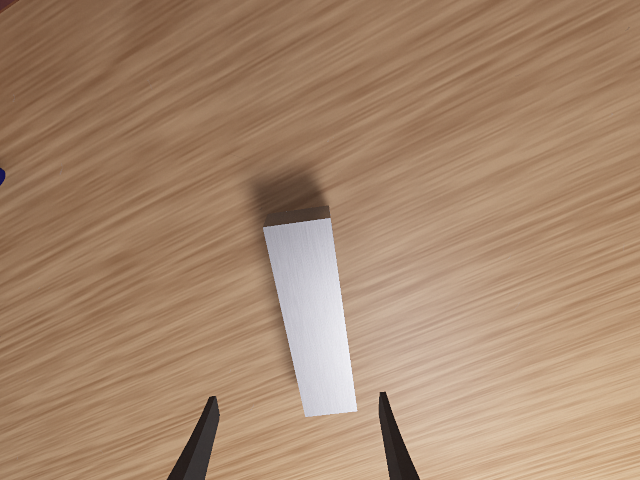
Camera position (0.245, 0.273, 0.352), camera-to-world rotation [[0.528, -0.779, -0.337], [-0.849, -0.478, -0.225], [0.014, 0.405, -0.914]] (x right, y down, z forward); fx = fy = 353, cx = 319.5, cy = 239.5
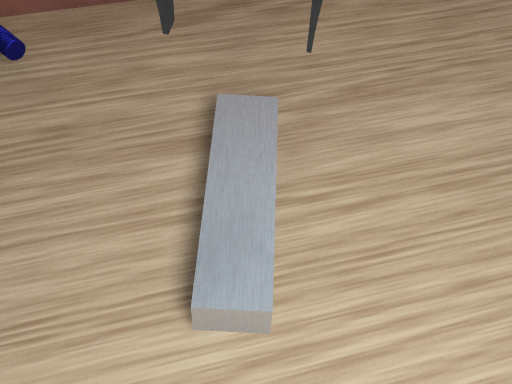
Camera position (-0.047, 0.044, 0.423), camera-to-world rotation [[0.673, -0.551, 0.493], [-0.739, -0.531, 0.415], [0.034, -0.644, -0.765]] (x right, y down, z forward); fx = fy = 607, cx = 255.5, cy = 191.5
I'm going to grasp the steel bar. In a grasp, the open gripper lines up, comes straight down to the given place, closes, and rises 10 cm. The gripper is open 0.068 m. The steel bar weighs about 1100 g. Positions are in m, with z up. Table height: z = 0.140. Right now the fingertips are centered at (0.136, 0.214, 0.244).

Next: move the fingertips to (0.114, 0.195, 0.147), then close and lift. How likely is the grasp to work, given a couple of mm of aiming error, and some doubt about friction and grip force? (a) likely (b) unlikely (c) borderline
a

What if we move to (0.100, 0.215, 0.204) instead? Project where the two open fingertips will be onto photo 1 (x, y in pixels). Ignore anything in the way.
(206, 384) and (327, 380)

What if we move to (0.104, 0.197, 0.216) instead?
(233, 410) and (360, 407)
